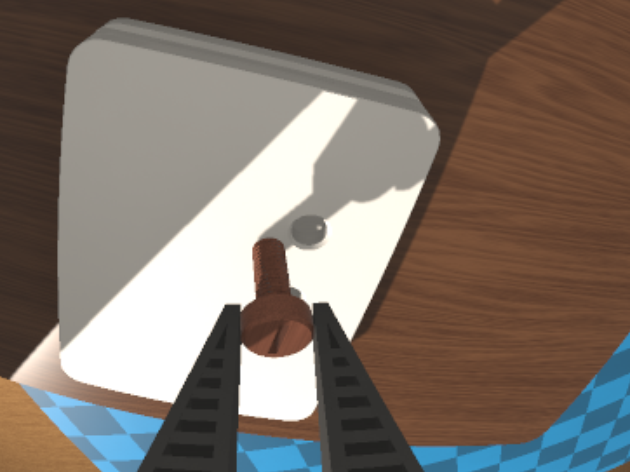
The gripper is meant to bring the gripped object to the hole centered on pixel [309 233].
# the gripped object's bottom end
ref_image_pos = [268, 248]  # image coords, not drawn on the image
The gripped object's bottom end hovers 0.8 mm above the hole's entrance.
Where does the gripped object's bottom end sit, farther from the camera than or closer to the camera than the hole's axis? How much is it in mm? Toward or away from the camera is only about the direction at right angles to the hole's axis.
Farther, 4.4 mm

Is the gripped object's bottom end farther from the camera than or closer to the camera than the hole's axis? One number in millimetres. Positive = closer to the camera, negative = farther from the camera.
-4.4

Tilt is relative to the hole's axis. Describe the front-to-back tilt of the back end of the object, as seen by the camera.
Leaning away from the camera

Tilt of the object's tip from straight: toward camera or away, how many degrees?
Toward, 7.5°

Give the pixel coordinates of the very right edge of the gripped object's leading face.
[284, 247]

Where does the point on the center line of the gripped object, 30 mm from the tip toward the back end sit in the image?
[277, 328]

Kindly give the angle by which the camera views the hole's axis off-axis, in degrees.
36.2°

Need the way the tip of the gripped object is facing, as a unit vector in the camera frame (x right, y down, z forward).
[-0.09, -0.52, 0.85]

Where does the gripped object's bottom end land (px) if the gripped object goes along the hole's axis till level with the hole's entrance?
[268, 246]
